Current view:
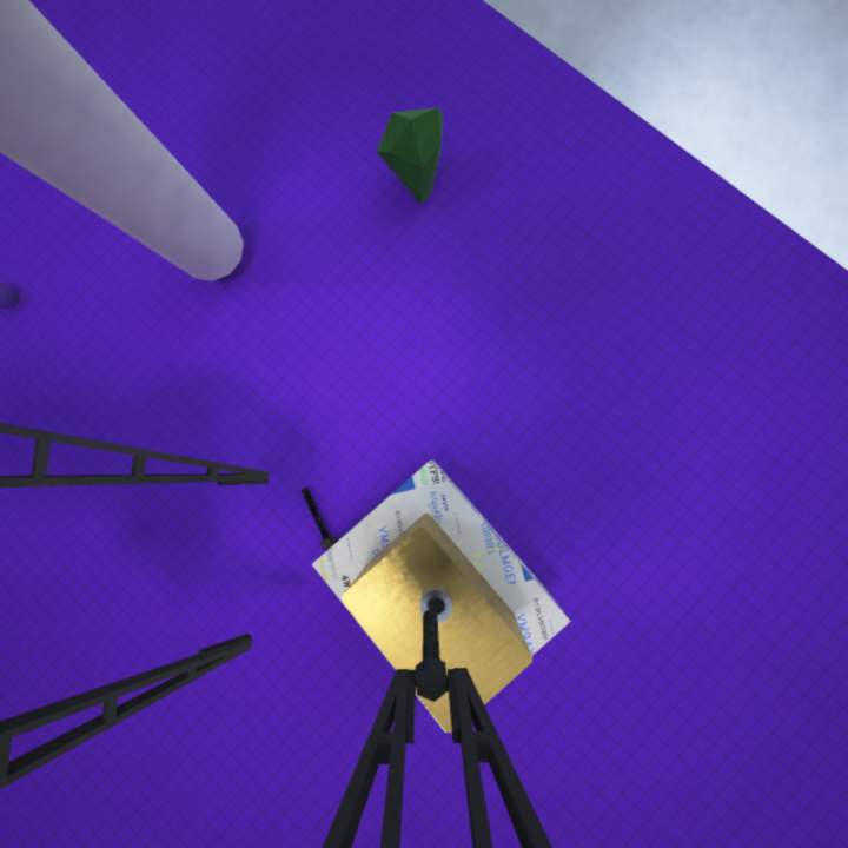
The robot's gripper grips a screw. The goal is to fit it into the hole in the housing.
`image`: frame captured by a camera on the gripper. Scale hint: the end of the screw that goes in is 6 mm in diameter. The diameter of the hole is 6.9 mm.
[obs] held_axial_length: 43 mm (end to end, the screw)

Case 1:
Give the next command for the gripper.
Tilt the screw's rear end 3° left and 3° towards the camera, pivoting on its leading end. Move the screw 1.9 mm right and 3.6 mm towards the camera. Then push it straight in.

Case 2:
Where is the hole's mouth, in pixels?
[435, 606]

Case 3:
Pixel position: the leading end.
[430, 616]

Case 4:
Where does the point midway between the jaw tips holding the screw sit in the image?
[431, 675]

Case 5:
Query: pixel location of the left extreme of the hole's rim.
[427, 605]

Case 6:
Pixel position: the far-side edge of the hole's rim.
[435, 615]

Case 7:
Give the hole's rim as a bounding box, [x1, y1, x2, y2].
[427, 597, 444, 615]

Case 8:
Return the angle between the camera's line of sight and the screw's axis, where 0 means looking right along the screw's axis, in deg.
25°

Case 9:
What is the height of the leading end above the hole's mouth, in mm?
1.3 mm

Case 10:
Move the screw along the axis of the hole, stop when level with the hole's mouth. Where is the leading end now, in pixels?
[430, 615]

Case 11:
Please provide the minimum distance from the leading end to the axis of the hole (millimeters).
4.0 mm
